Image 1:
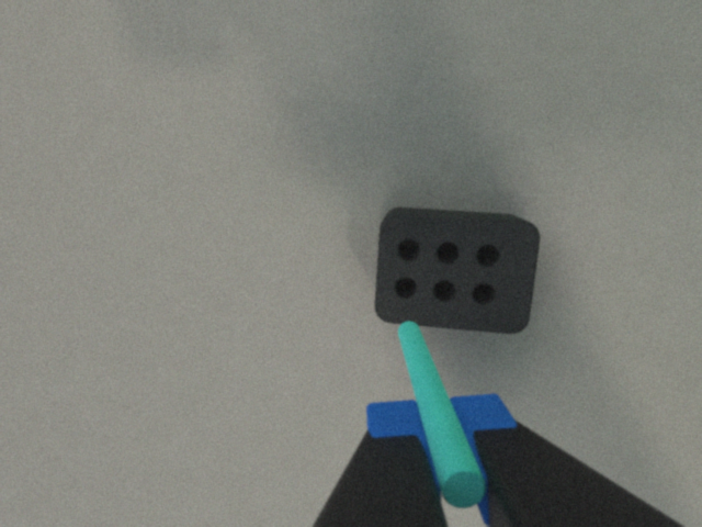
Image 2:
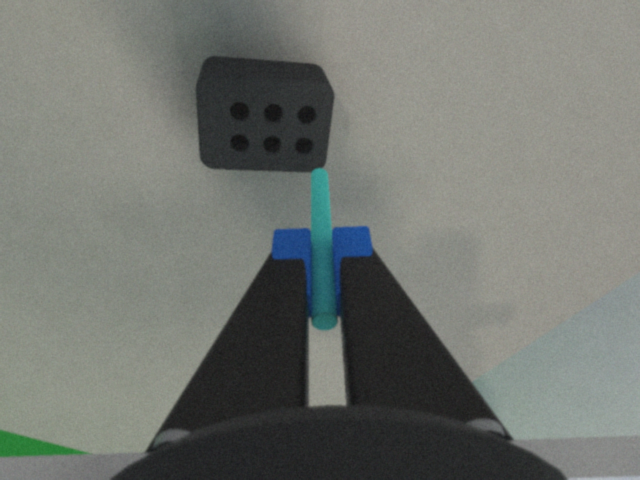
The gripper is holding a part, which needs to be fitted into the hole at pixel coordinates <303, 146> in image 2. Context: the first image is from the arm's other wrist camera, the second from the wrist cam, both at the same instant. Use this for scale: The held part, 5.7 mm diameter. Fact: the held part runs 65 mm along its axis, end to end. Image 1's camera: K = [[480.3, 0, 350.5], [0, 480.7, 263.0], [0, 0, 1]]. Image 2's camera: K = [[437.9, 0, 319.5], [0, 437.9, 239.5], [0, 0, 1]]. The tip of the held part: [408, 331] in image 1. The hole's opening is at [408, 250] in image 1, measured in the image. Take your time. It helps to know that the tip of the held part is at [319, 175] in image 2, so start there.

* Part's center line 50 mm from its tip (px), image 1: [443, 431]
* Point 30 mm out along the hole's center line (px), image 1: [408, 266]
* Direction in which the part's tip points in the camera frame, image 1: [0.01, -0.17, 0.98]
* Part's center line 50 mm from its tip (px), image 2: [323, 276]
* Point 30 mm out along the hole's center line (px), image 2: [311, 178]
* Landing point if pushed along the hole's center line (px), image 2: [303, 117]
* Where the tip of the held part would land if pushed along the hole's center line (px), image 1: [409, 285]
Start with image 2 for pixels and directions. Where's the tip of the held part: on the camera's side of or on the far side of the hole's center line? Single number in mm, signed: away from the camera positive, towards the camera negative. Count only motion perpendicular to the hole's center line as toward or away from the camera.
-12.7
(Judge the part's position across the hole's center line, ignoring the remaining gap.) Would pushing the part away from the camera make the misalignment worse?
No
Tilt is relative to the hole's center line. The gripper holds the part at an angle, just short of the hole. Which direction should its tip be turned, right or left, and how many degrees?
Left, 6 degrees
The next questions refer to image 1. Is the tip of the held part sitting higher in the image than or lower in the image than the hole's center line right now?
Lower
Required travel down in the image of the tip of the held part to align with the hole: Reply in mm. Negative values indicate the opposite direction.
-13.0
